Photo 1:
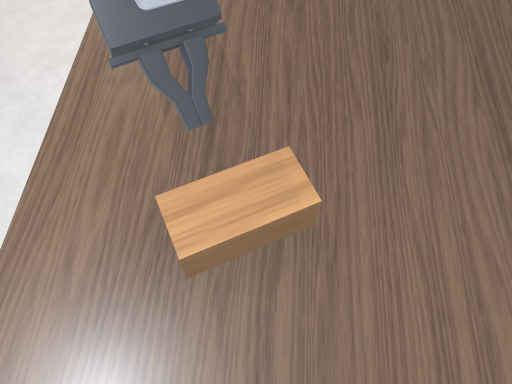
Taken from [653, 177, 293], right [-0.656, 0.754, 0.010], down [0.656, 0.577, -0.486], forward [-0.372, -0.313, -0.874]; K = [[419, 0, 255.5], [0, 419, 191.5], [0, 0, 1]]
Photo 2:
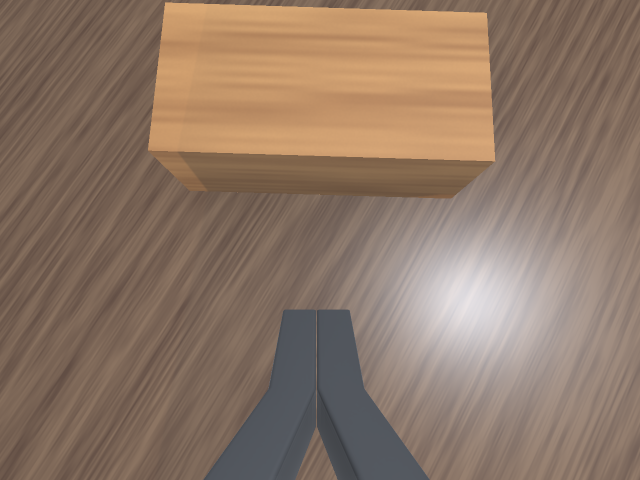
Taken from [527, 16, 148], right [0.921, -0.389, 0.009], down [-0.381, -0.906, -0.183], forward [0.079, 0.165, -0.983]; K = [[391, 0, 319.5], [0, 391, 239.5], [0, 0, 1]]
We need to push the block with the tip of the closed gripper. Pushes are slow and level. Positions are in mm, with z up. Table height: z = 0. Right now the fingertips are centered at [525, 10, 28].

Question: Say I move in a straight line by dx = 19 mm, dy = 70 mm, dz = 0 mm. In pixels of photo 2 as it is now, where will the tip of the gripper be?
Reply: [286, 110]

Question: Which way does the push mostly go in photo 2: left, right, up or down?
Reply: up

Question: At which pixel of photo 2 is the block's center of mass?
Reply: [323, 110]

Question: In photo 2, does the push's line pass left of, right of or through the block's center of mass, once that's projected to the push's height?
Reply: Left of it

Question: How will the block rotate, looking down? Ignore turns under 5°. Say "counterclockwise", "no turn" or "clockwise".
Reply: clockwise

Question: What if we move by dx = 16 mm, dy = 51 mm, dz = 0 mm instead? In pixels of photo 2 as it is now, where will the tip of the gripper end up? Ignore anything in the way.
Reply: [302, 164]

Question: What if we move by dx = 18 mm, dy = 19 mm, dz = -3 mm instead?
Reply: [346, 251]

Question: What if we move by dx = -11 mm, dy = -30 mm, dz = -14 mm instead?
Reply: [319, 434]
